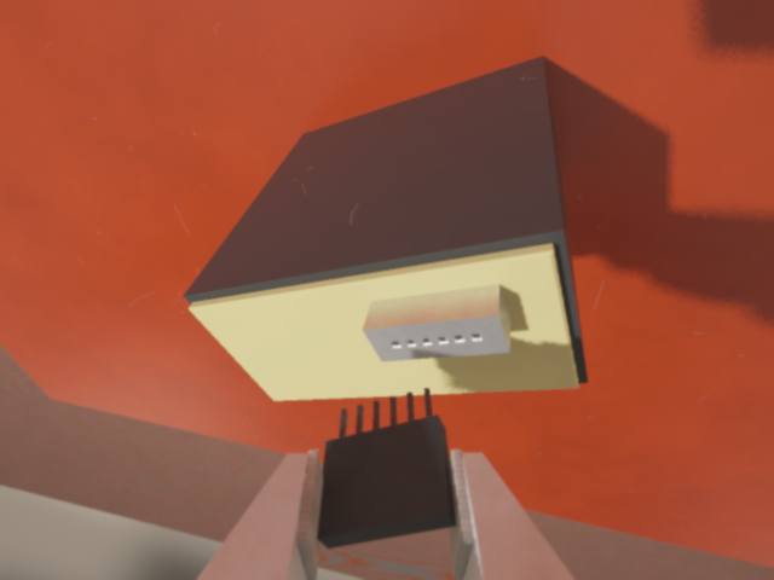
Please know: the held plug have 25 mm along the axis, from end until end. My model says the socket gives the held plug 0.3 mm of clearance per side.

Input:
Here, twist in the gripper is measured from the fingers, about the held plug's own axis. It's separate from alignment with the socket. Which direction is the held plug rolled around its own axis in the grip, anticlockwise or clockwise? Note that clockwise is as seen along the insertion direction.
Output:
Anticlockwise
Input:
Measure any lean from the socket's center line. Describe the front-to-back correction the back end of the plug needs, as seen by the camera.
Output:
Leaning away from the camera
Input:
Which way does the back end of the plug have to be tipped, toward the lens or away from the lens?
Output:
Away from the lens
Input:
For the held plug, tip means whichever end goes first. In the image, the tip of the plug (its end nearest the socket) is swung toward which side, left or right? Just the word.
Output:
left
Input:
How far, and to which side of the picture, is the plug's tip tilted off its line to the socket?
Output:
11° to the left
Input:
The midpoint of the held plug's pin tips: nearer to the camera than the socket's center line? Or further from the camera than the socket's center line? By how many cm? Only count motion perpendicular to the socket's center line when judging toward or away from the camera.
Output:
Further, 0.58 cm
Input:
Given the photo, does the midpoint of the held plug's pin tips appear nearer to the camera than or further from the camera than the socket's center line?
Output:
Further
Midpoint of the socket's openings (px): [434, 340]
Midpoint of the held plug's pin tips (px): [384, 399]
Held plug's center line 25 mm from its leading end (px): [385, 532]
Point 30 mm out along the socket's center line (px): [409, 485]
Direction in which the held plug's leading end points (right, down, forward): [-0.01, -0.63, 0.78]
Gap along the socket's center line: 1.25 cm
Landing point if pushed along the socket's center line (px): [396, 350]
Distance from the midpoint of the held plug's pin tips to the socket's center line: 0.93 cm
